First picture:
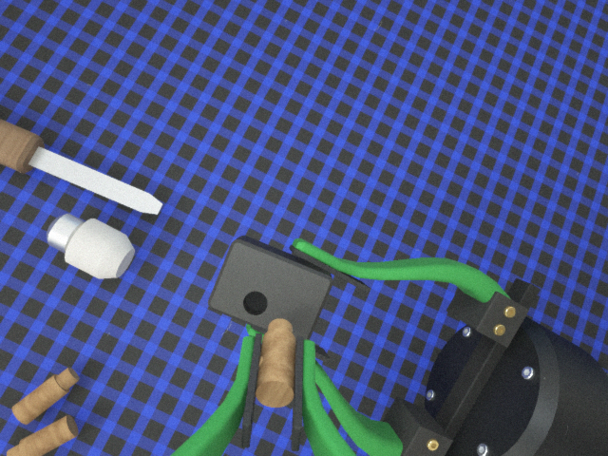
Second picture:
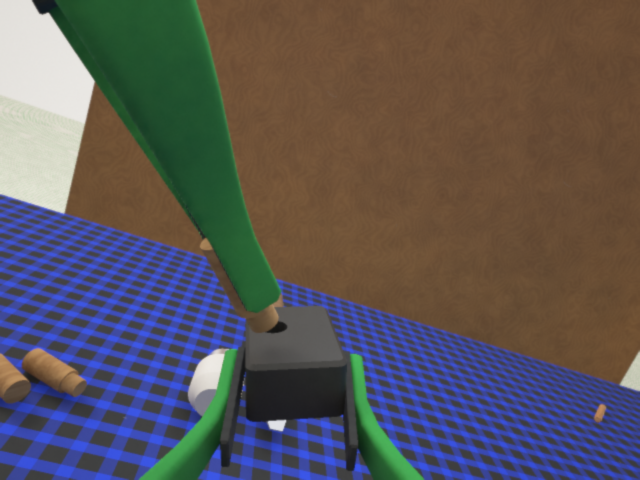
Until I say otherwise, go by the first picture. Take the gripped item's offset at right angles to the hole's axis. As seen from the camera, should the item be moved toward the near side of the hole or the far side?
near
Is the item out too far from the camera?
Yes
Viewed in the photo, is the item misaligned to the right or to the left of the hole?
Right
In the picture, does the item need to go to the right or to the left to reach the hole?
It needs to go to the left.
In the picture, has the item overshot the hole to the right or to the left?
It has overshot to the right.
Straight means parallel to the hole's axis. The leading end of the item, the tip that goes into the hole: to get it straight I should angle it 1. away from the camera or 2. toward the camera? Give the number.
1
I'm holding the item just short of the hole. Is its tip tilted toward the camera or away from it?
Toward the camera.
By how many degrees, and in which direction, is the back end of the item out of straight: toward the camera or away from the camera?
24°, away from the camera
